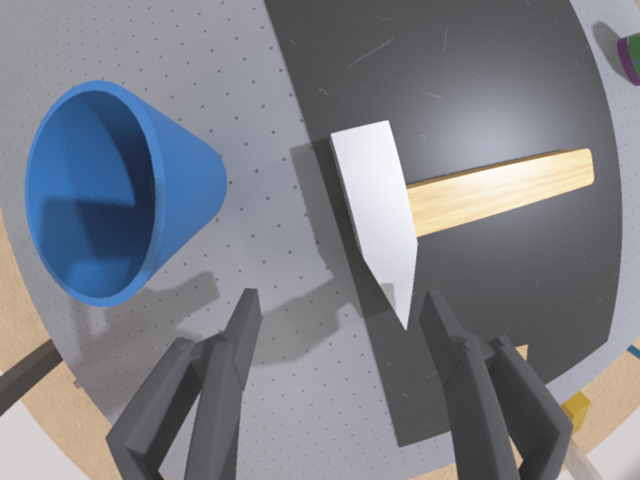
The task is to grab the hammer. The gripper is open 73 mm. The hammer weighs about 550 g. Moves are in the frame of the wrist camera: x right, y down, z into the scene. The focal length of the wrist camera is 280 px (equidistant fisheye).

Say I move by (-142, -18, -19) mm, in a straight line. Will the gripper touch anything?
Yes.

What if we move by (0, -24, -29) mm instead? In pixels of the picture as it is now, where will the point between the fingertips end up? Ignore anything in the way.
(351, 256)

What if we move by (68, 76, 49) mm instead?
(429, 389)
